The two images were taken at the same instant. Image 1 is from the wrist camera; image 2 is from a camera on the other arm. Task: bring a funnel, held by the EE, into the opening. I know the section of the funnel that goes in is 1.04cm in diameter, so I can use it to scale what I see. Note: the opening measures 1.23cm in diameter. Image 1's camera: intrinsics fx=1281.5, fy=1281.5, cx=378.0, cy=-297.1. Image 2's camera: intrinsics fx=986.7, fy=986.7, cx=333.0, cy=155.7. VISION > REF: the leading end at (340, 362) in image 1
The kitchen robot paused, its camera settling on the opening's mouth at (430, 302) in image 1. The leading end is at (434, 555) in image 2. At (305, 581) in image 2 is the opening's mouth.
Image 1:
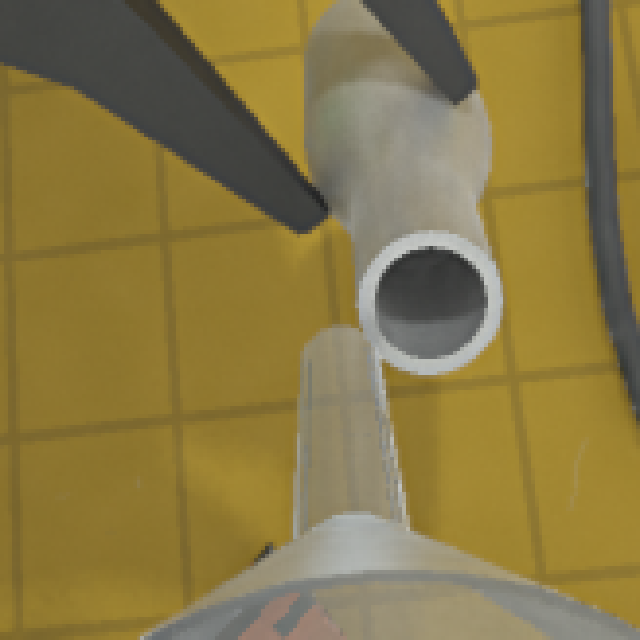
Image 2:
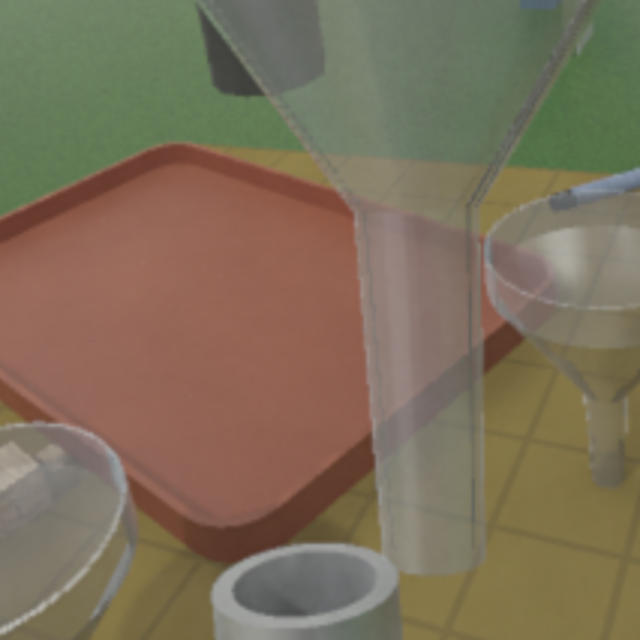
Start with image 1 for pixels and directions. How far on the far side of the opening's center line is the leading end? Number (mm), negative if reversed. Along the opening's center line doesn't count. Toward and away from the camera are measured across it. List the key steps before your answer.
Image 1: leading end at (340, 362), opening at (430, 302)
Image 2: leading end at (434, 555), opening at (305, 581)
Let g be the gap along the axis, d the offset away from image 1's camera, and s the offset to the right in image 1
s ≈ -10.3 mm
In image 1 it looks 3.7 mm out along the axis: 0.46 g + 0.88 d + 0.06 s = 3.7
In image 2 it looks 0.9 mm out along the axis: 0.91 g + 0.34 d + 0.22 s = 0.9
Solving: g = 2.0 mm, d = 3.8 mm
So: 3.8
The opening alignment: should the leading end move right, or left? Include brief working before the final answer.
Leading end at (340, 362), opening at (430, 302)
Gap along the axis ≈ 2.0 mm
Pushed straight in, it lands at (340, 352)
Its miss has a component of 96.1 px left
Scale that way ≈ 9.35 px/mm
Offset = 96.1 / 9.35 = 10.3 mm
So: right
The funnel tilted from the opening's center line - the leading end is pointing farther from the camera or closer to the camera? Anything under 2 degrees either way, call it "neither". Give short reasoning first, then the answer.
If it were straight, the funnel would be seen about 29° from end-on
It's seen about 33° from end-on
Its tail end leans 33 - 29 = 4° farther from the camera, so its leading end points closer to the camera
So: closer
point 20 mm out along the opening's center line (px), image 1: (452, 412)
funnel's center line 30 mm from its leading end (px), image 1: (353, 585)
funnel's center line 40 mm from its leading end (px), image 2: (409, 71)
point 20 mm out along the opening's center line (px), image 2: (285, 344)
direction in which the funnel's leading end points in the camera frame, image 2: [0.05, 1.00, -0.04]
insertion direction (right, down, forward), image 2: [0.08, 1.00, 0.01]
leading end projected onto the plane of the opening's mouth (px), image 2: (436, 580)
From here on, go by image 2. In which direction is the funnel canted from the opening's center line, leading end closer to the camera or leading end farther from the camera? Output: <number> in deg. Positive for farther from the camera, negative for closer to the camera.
-3
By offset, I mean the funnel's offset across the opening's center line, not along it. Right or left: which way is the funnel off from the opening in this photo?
It's off to the right.
